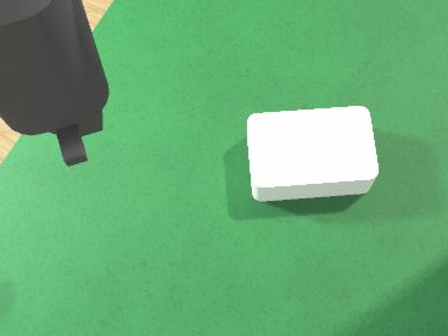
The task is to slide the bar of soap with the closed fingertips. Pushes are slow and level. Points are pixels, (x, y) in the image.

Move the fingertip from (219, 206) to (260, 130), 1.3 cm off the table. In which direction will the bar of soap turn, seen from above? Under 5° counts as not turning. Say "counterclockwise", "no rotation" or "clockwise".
clockwise
